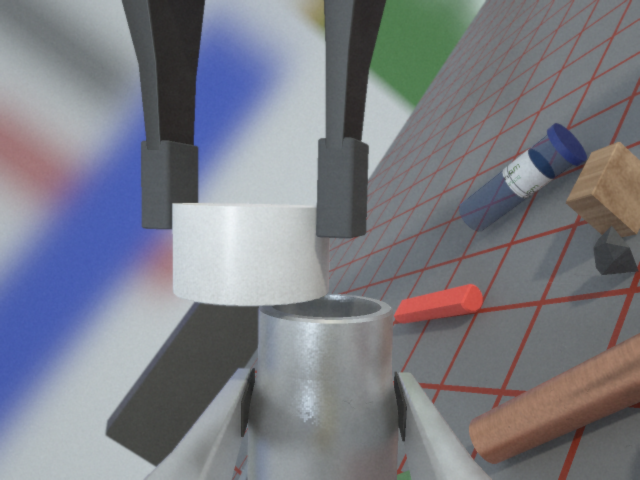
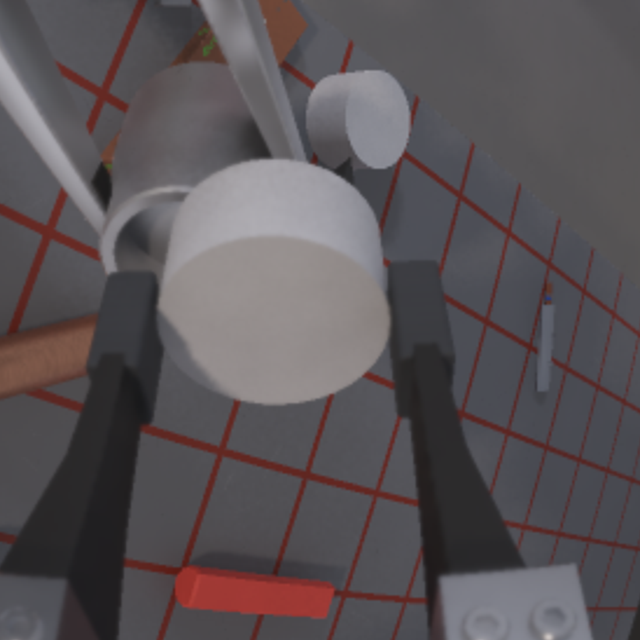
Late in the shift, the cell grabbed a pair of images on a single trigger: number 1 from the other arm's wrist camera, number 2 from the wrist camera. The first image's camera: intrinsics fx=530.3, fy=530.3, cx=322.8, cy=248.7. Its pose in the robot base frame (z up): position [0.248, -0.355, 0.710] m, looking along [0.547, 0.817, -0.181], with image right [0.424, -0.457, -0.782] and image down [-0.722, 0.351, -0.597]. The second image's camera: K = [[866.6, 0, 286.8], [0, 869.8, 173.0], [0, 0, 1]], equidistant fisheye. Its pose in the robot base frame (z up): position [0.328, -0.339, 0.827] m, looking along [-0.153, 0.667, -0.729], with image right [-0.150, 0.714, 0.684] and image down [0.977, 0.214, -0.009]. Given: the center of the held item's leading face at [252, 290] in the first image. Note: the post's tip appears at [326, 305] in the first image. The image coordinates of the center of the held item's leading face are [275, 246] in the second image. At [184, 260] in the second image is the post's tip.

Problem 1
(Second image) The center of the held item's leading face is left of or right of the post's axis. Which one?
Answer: Right
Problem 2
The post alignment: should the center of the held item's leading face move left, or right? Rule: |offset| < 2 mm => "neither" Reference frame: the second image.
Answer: Left
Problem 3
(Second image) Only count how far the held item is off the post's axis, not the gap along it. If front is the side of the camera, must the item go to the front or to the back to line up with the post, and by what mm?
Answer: To the back, 9.4 mm.
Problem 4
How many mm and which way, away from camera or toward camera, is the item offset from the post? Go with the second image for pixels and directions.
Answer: 9.4 mm toward the camera.
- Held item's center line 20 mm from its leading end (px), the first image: [252, 222]
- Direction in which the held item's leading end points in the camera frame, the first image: [-0.02, 0.99, 0.10]
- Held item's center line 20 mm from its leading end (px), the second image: [273, 310]
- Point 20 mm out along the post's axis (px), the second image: [174, 322]
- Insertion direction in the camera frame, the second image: [0.01, -0.56, 0.83]
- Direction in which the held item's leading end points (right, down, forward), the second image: [0.01, -0.56, 0.83]
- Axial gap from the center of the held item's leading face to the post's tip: 3.6 mm
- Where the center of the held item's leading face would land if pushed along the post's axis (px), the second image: [276, 235]
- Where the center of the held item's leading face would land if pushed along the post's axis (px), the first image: [252, 302]
